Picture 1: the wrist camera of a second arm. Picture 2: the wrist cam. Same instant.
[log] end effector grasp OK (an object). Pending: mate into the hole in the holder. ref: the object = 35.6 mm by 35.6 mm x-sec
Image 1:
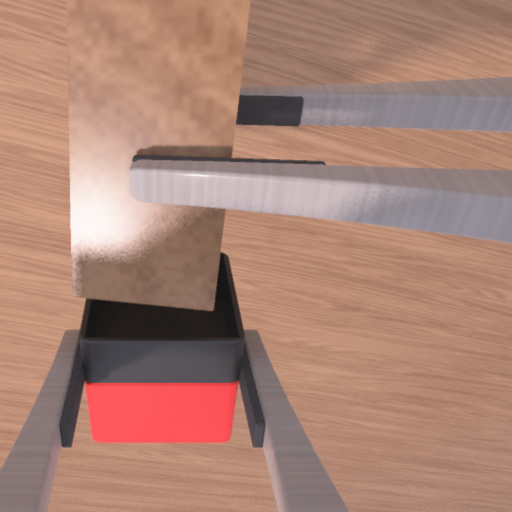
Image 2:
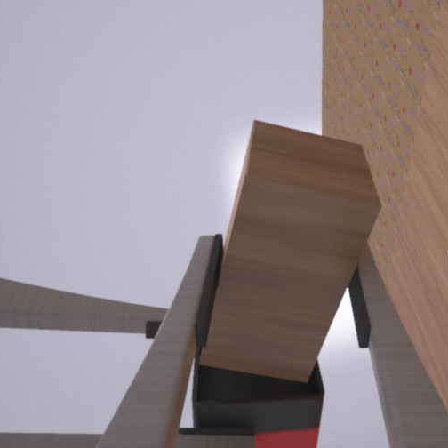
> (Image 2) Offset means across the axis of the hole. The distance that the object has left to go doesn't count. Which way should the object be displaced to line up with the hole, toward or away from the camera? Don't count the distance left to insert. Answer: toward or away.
toward

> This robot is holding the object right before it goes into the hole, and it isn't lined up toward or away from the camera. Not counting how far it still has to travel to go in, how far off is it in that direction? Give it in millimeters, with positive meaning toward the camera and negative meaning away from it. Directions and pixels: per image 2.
-3 mm

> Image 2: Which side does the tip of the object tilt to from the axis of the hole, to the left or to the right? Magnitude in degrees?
Left, 11°

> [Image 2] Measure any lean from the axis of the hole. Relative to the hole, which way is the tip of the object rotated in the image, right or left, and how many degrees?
Left, 11 degrees

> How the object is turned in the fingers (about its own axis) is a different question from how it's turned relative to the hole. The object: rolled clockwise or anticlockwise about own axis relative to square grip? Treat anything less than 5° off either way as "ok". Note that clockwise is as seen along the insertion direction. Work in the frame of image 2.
ok

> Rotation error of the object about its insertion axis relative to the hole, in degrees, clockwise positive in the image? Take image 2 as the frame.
+6

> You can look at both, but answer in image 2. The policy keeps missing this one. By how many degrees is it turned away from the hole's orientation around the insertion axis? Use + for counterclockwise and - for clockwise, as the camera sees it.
-6°

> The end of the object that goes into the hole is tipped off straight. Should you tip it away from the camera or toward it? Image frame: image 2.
toward

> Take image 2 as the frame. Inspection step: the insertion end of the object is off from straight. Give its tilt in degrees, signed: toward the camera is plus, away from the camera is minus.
-2°

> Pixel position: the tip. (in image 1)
(150, 276)

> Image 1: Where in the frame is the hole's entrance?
(161, 290)

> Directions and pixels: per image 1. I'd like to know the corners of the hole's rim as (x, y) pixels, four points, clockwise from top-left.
(99, 253), (223, 253), (239, 337), (84, 337)

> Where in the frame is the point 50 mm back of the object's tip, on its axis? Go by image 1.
(161, 85)

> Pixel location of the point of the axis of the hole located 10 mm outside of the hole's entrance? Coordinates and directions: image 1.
(161, 261)

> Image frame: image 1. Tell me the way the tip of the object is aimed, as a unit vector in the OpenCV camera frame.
[-0.06, 0.90, 0.43]

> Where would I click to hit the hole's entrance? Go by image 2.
(255, 349)

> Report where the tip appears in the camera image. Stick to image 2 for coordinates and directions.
(256, 331)

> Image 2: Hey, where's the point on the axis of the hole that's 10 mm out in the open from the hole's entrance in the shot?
(256, 328)

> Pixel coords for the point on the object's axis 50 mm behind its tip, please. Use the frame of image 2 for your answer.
(292, 219)

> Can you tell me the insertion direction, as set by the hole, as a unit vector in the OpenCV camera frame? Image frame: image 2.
[-0.06, 0.88, 0.47]

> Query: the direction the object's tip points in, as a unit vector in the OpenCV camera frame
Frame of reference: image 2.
[-0.24, 0.84, 0.48]

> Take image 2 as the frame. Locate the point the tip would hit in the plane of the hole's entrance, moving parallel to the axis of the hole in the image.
(256, 342)

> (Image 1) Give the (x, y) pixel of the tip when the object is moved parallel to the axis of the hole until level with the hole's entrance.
(150, 290)

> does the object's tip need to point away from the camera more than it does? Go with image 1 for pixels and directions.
yes

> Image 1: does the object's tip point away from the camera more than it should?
no
